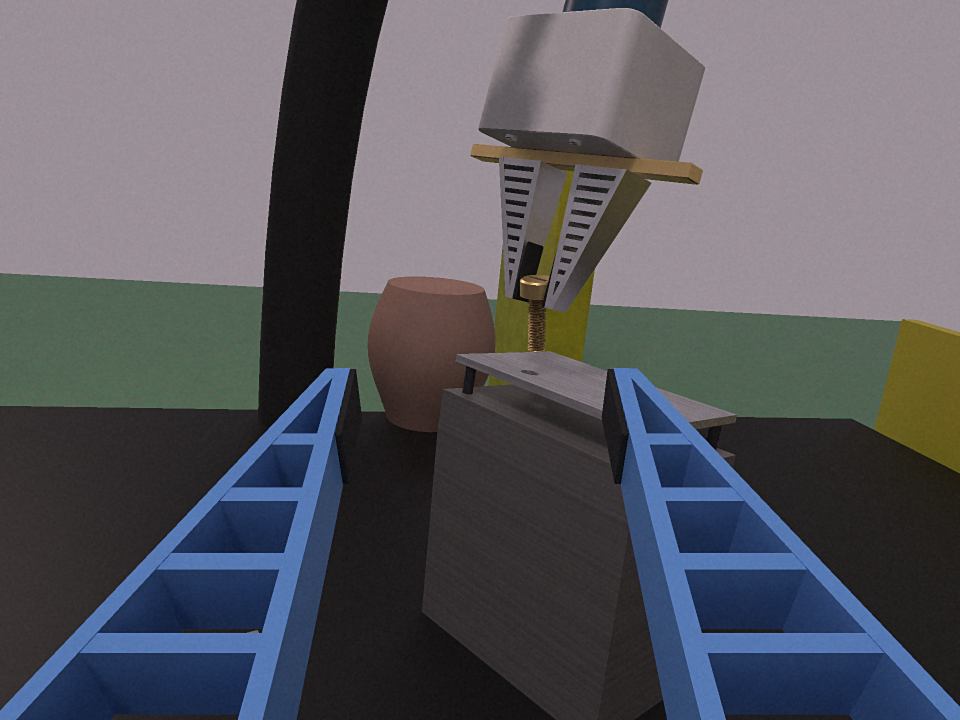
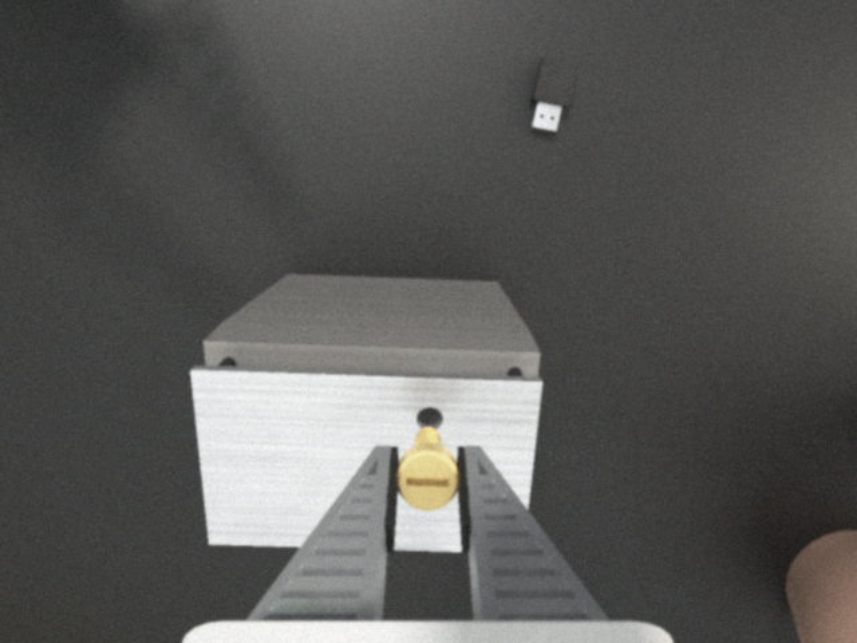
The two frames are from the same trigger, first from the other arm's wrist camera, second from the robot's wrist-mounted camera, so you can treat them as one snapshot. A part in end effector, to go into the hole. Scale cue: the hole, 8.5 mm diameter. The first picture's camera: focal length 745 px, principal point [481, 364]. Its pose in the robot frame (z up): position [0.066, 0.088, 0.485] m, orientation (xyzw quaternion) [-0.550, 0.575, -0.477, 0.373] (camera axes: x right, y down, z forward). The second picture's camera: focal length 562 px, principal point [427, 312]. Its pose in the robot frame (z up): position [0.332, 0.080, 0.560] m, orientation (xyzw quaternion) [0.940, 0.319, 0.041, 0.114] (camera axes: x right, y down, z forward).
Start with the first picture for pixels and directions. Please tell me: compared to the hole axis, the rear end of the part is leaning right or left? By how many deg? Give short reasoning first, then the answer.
Leading end at [536, 349]
30 mm back along its center line: [537, 283]
If it were straight, that would be at [548, 282]
The difference has a component of 10.2 px left
At about 2.32 px/mm, that's 10.2 / 2.32 = 4.4 mm
Its rear end leans asin(4.4 / 30) = 8° that way, so its leading end points right
Answer: 8 deg left
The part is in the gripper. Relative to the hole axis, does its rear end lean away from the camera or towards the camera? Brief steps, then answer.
If it were straight, the part would be seen about 80° from end-on
It's seen about 70° from end-on
Its rear end leans 80 - 70 = 10° towards the camera, so its leading end points away from the camera
Answer: towards
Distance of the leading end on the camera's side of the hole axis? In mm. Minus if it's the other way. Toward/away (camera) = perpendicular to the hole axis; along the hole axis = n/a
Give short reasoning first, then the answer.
The first picture: leading end at [536, 349], hole at [530, 372]
The second picture: leading end at [427, 439], hole at [429, 419]
Let g be the gap along the axis, d the offset away from the first picture's camera, and s the offset to the right in the first picture
s ≈ 1.0 mm
In the first picture it looks 10.6 mm out along the axis: 0.98 g + 0.21 d = 10.6
In the second picture it looks -0.6 mm across the axis (right is positive): 0.63 d - 0.78 s = -0.6
Solving: g = 10.8 mm, d = 0.3 mm
Answer: -0.3
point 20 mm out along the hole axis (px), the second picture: [429, 454]
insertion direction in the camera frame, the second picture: [0.00, -0.32, 0.95]
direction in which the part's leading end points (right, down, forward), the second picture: [0.00, -0.10, 1.00]
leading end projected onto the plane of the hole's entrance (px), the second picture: [427, 421]
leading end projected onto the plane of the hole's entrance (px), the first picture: [532, 372]
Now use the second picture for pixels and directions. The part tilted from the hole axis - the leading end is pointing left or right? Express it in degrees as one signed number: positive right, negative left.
0
